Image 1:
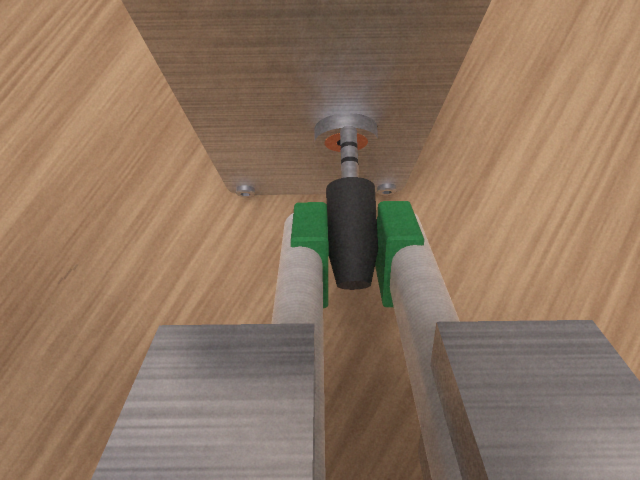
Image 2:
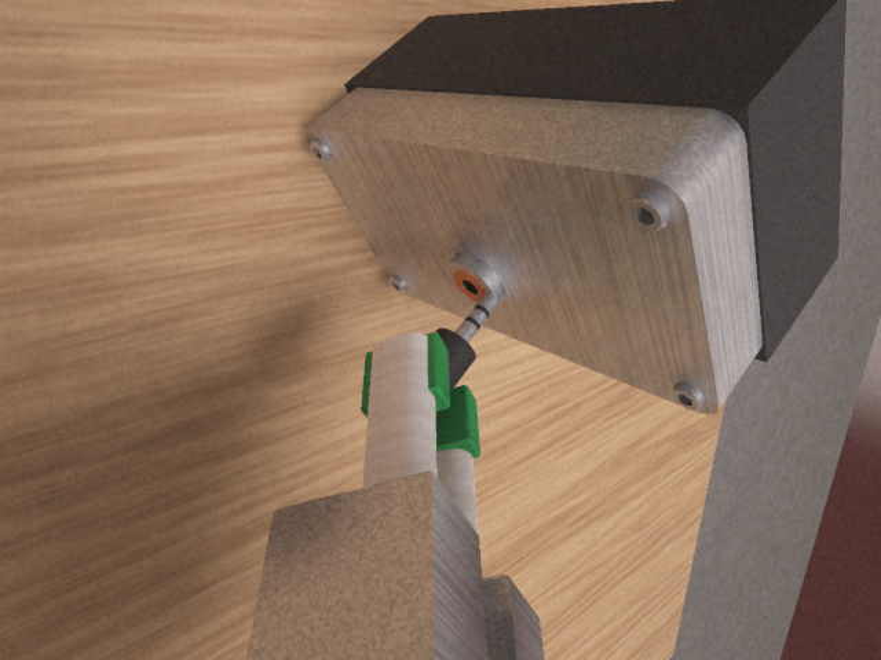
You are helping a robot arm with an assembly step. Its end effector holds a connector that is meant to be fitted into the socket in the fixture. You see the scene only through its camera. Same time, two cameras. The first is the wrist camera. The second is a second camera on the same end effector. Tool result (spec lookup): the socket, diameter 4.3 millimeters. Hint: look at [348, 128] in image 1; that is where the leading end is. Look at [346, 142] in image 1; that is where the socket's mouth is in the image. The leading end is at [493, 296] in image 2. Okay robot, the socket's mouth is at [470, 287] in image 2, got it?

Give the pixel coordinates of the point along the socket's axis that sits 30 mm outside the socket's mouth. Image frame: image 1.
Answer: [349, 273]
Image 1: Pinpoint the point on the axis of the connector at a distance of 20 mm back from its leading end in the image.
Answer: [351, 216]
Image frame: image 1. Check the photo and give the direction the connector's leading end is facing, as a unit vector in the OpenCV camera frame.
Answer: [-0.01, -0.94, 0.35]
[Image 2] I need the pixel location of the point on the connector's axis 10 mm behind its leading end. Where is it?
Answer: [466, 330]
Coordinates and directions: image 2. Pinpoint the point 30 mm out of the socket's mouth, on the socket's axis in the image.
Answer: [376, 386]
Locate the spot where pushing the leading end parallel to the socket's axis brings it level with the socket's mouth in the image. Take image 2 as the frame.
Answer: [494, 295]
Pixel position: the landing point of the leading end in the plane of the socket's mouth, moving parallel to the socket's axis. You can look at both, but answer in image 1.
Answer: [348, 127]
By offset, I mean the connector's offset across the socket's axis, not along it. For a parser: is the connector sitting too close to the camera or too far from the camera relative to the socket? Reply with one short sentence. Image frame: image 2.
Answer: It is too close to the camera.
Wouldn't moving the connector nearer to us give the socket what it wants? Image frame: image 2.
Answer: No
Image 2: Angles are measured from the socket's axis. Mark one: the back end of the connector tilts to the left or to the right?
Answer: right
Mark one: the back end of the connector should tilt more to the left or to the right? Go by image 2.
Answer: left
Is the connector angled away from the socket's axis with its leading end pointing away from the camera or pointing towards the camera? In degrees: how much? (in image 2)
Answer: 4° away
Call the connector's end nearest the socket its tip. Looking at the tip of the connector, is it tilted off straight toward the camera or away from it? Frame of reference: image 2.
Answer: Away
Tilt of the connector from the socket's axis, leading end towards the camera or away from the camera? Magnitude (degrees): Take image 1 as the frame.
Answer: 6° away
